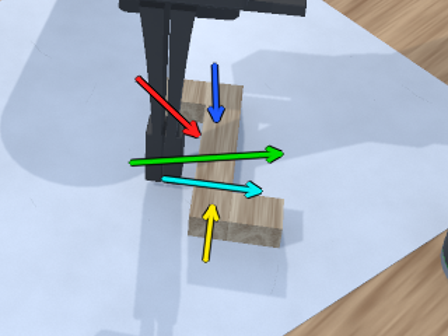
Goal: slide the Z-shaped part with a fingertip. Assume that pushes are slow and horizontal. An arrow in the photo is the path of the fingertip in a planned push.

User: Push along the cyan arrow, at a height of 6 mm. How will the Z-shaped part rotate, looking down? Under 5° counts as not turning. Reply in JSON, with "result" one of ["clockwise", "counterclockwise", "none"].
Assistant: {"result": "counterclockwise"}
